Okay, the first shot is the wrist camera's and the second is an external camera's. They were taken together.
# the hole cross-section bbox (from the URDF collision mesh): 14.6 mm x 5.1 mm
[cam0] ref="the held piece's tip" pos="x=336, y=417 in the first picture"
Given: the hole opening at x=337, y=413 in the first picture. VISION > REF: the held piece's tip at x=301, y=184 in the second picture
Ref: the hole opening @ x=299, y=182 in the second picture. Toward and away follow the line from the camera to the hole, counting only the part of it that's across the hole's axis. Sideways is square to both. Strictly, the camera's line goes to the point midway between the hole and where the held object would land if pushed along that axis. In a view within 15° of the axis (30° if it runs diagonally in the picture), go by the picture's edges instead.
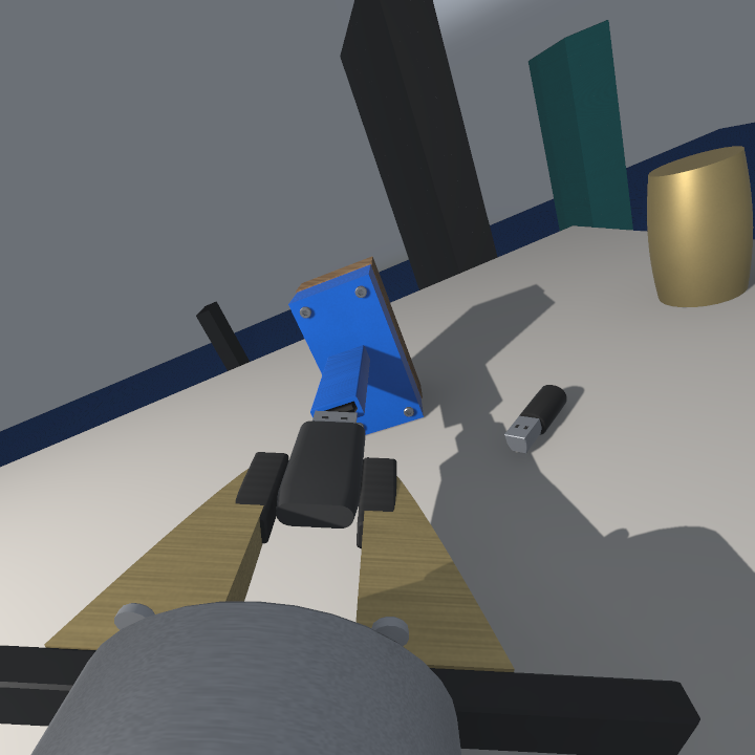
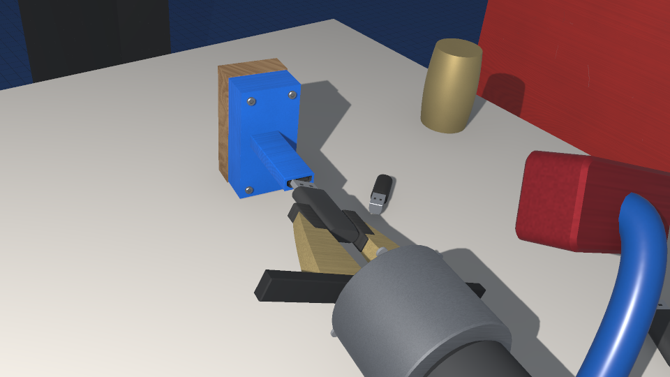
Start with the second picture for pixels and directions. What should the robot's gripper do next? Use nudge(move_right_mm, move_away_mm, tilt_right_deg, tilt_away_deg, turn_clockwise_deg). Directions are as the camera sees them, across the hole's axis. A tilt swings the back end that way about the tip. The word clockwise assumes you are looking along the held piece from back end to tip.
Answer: nudge(0.1, 0.1, 0, 0, -23)
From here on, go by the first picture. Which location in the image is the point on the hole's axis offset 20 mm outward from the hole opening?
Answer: x=329, y=447
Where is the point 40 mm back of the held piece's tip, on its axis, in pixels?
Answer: x=318, y=499
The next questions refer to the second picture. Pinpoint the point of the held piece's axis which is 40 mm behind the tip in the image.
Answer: x=337, y=228
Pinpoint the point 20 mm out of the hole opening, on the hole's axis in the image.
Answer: x=316, y=203
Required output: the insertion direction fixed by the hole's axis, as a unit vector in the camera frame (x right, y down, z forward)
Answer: [-0.47, -0.54, 0.69]
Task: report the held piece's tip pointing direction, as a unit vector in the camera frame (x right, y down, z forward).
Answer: [-0.47, -0.54, 0.69]
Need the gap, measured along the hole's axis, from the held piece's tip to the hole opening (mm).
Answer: 2.3 mm
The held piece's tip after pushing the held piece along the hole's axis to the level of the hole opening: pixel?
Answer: x=299, y=182
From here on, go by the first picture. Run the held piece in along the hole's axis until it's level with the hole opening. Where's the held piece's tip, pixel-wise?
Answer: x=337, y=413
